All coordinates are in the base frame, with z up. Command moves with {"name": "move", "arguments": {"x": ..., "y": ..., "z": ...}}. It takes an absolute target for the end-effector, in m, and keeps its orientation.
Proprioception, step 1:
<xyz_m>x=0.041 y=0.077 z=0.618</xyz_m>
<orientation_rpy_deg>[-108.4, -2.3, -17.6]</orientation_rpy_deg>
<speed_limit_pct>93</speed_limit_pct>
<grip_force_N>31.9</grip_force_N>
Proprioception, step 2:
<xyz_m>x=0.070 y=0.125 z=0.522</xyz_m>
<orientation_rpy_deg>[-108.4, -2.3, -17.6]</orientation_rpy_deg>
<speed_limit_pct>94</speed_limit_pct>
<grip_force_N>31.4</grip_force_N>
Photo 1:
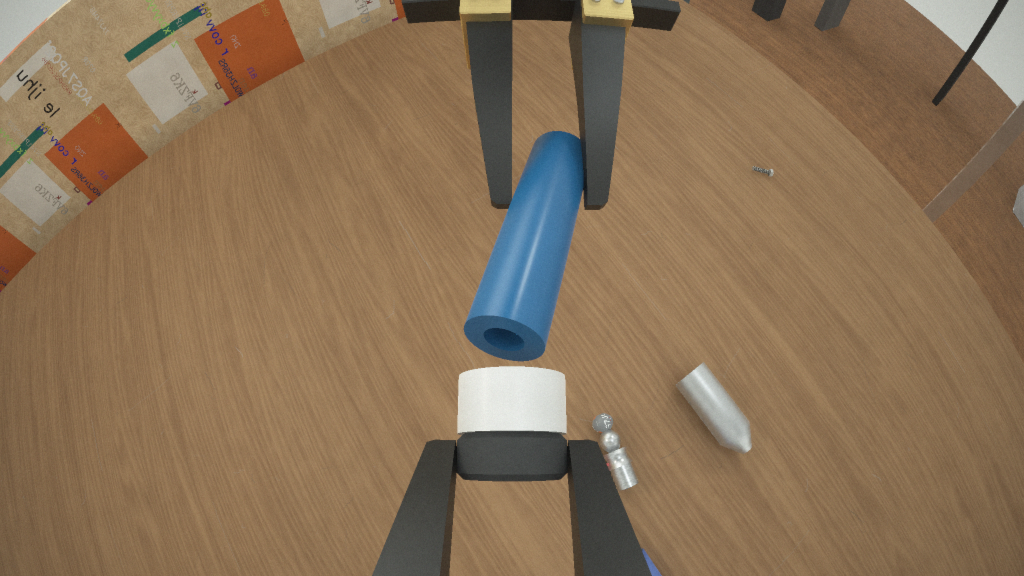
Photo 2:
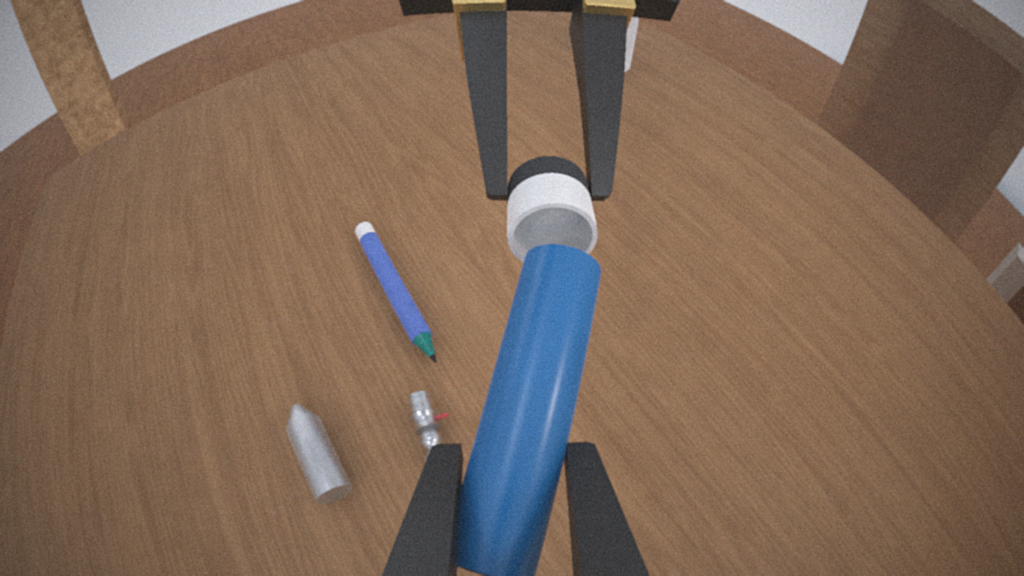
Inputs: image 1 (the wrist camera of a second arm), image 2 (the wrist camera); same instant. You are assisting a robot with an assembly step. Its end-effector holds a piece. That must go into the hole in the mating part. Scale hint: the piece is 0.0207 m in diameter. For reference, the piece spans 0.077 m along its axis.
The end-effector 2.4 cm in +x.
{"name": "move", "arguments": {"x": 0.094, "y": 0.125, "z": 0.522}}
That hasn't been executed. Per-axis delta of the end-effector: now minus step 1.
x=0.029 y=0.048 z=-0.096
